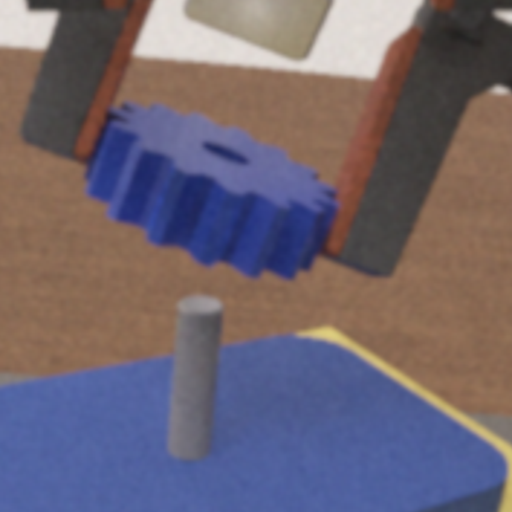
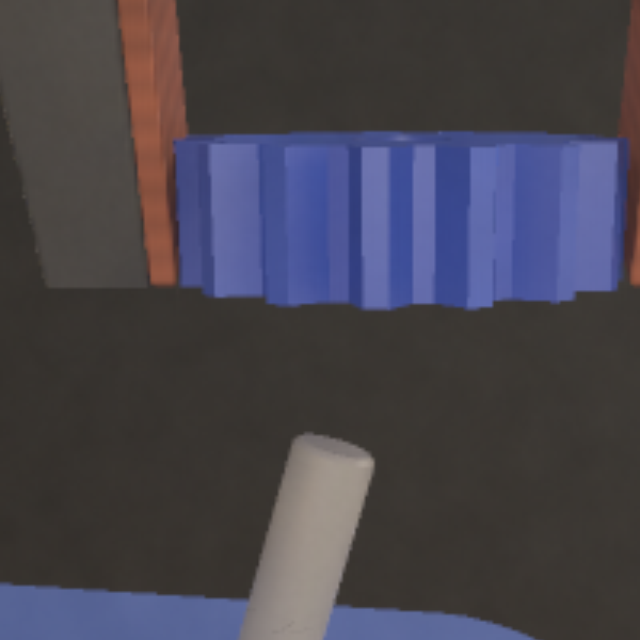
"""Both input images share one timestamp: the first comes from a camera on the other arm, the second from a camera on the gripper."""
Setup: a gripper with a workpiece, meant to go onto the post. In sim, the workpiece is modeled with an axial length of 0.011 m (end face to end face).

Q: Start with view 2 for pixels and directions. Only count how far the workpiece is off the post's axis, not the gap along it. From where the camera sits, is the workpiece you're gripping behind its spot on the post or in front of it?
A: Behind
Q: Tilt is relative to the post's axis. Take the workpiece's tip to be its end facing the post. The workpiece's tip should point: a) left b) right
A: a
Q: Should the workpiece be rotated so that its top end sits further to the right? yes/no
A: yes
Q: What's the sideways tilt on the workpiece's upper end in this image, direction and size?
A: Left, 16°
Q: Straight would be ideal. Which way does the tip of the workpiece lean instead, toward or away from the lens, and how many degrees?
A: Away from the lens, 2°
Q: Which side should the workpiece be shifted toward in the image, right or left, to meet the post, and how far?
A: Left, 1.4 mm
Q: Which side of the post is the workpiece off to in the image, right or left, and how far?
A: Right, 1.4 mm
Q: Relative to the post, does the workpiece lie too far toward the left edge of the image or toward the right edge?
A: It lies too far toward the right edge.
